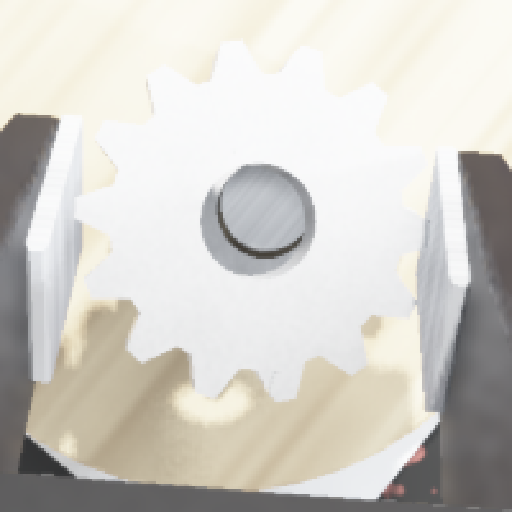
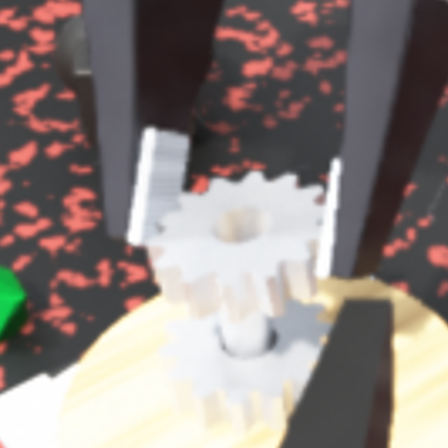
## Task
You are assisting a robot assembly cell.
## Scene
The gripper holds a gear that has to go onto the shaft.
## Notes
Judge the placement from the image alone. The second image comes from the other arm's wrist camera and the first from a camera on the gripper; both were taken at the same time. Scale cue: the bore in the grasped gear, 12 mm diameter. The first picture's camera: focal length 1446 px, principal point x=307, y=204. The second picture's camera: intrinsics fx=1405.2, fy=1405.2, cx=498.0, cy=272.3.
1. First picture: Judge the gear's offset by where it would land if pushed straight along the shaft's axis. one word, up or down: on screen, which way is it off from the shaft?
down

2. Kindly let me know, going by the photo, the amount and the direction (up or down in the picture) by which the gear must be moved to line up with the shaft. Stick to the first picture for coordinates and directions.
Up, 1.9 mm

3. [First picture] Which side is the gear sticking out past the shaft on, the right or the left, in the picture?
left

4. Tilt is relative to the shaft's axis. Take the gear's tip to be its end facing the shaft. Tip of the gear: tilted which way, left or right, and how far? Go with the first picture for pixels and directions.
5° to the left

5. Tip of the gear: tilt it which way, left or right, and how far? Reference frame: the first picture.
5° to the right

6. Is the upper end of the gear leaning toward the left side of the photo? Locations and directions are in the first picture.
No
